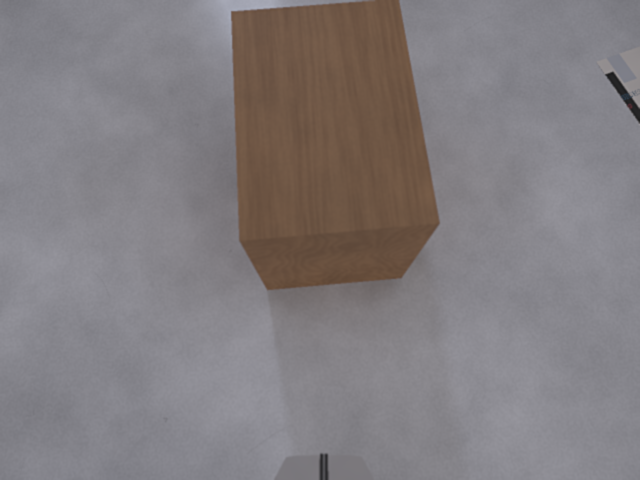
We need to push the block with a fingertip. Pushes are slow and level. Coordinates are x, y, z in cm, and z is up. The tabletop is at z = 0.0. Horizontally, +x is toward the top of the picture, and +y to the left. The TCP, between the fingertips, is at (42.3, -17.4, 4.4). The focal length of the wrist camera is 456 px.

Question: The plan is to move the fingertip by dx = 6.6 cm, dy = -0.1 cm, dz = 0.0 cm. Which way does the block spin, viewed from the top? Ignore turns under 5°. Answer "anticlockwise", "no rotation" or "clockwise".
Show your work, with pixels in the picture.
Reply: The push goes from (323, 462) to (326, 202).
In the picture, it goes mostly up.
The center of mass is at (325, 160). Projected to the push's height, it's at (326, 136).
The push's line passes through the center of mass.
Pushing up, through the center of mass, slides it with almost no turn.
Answer: no rotation

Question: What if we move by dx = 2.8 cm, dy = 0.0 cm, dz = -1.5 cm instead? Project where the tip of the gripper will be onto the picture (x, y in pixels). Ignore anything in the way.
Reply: (323, 347)

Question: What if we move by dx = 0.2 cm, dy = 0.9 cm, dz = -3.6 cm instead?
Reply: (294, 438)
